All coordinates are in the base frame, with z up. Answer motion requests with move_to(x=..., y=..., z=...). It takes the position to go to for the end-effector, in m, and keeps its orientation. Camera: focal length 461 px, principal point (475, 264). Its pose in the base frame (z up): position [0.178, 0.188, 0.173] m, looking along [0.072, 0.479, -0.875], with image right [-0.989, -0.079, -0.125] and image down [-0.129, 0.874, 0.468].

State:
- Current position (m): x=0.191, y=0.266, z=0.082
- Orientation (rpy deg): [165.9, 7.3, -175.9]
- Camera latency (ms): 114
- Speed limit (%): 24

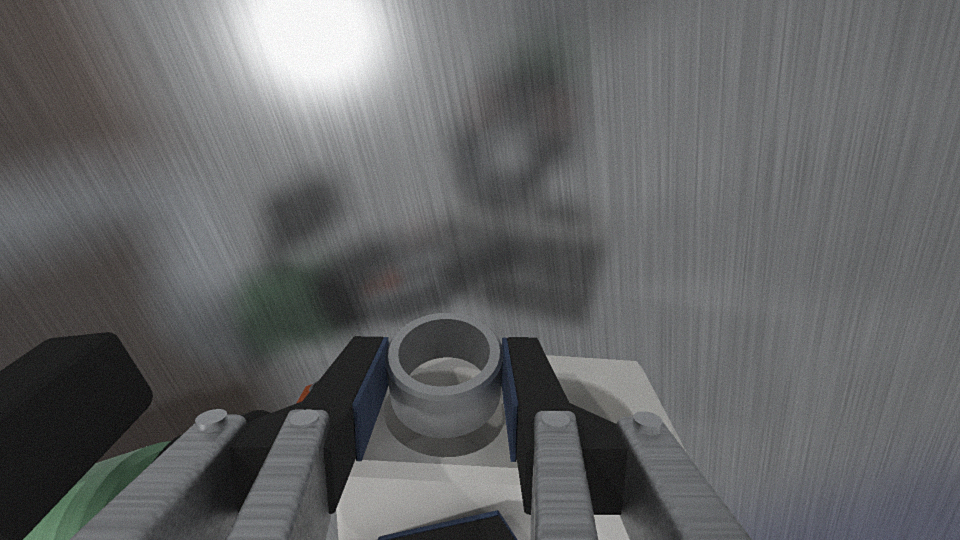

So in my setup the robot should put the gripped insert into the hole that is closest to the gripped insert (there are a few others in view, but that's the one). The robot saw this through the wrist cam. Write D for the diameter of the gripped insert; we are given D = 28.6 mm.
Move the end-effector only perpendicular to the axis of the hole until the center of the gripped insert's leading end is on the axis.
move_to(x=0.191, y=0.266, z=0.085)
